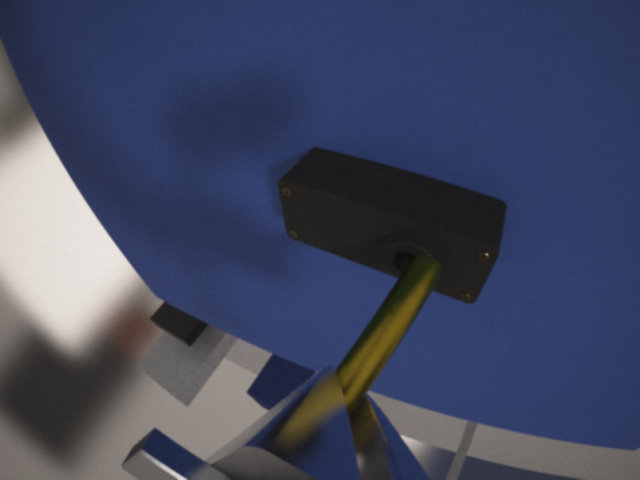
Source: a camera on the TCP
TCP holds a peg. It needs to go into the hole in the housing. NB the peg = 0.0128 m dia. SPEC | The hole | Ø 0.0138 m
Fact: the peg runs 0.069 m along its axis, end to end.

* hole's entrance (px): [408, 264]
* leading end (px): [427, 265]

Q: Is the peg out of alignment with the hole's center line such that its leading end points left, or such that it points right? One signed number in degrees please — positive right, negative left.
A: 7.6

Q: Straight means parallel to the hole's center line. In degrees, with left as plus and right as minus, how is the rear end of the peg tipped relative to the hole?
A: +7.6°
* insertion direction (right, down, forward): [0.47, -0.66, 0.59]
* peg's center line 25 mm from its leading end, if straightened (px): [404, 319]

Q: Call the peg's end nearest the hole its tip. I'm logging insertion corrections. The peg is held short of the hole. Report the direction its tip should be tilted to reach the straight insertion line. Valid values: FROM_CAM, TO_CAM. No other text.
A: FROM_CAM

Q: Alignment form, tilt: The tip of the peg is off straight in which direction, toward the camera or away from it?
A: The tip is off straight by 12.8° toward the camera.
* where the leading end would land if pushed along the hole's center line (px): [432, 253]
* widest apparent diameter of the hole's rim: 33 px
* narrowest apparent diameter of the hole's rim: 21 px

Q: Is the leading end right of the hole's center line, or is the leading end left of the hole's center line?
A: right

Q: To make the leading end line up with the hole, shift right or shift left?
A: left
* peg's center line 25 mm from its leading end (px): [392, 320]

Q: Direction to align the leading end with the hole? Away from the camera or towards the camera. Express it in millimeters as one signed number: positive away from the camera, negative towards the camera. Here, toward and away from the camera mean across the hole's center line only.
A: 11.7
